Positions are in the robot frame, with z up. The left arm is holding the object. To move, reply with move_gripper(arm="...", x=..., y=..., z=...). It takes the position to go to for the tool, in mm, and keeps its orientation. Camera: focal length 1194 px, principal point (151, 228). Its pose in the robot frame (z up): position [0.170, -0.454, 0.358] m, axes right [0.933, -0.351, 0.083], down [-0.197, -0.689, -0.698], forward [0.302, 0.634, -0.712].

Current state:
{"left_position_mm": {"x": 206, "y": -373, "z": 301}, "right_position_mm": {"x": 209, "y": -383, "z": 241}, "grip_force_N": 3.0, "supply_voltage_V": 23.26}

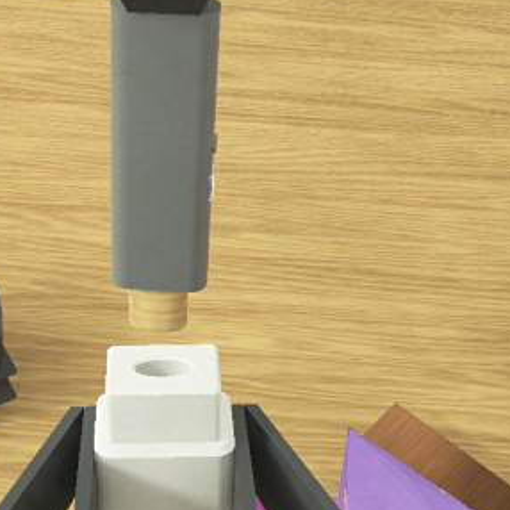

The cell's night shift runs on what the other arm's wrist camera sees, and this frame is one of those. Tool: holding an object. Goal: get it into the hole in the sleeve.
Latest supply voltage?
23.26 V
